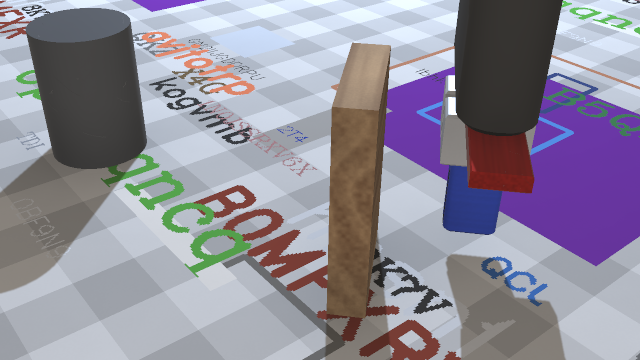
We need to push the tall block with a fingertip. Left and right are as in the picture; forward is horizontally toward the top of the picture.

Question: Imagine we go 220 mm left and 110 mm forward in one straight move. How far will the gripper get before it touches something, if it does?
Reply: About 24 mm
